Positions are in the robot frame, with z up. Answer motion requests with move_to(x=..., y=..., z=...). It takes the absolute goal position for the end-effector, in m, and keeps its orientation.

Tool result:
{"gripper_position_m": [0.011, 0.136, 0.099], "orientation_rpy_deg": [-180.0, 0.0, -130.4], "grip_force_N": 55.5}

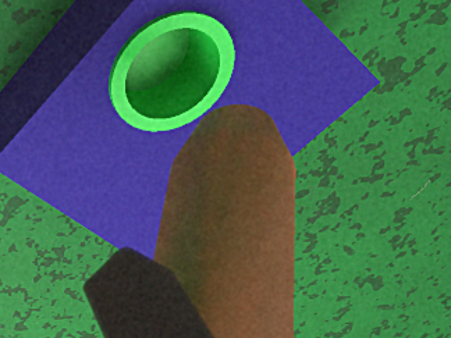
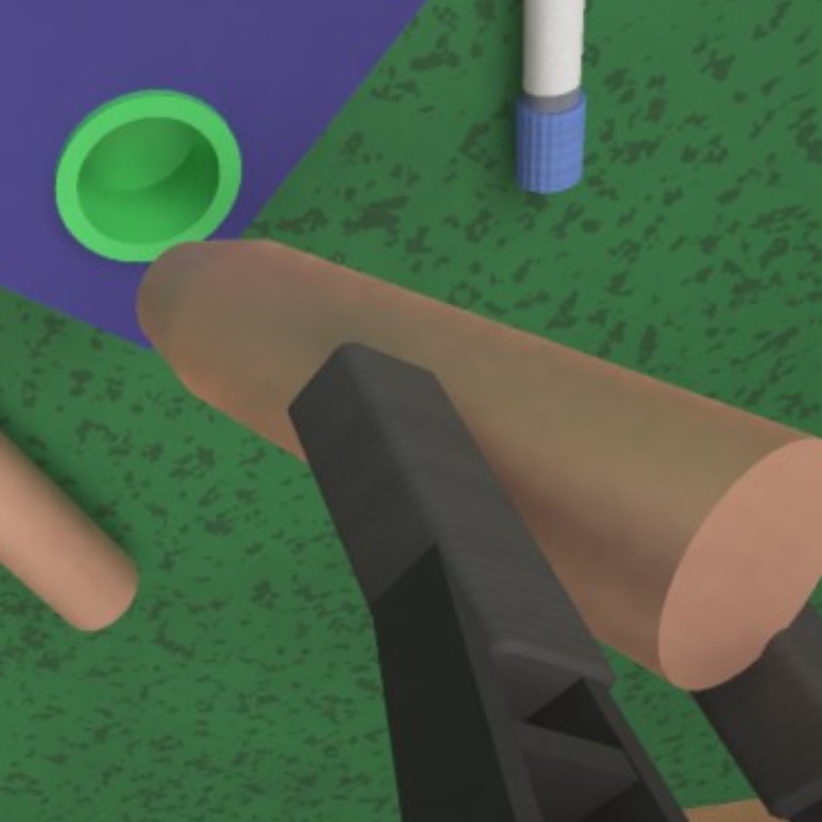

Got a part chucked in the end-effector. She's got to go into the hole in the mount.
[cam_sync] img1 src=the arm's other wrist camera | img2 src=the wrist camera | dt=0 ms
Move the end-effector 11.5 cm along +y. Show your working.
Now at [0.011, 0.136, 0.099]
Move by [0.000, 0.115, 0.000]
x: 0.011 + 0.000 = 0.011
y: 0.136 + 0.115 = 0.251
z: 0.099 + 0.000 = 0.099
Answer: move_to(x=0.011, y=0.251, z=0.099)
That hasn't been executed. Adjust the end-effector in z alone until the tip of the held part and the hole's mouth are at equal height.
move_to(x=0.011, y=0.136, z=0.069)
